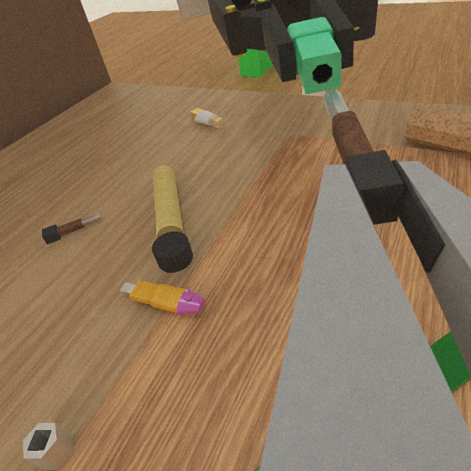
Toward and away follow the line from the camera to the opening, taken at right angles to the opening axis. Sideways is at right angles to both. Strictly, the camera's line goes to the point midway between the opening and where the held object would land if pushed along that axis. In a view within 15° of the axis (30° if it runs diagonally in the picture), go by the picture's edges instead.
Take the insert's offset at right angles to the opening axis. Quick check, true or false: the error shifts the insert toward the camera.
False

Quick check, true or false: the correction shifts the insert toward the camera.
True
